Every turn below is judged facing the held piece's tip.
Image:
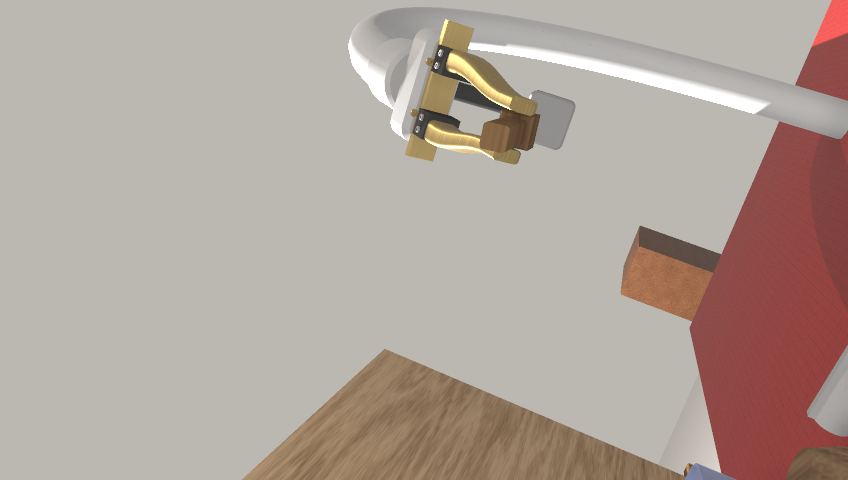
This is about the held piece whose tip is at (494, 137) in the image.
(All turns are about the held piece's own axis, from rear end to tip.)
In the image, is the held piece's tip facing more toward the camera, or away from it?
Toward
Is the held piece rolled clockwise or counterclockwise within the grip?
Counterclockwise
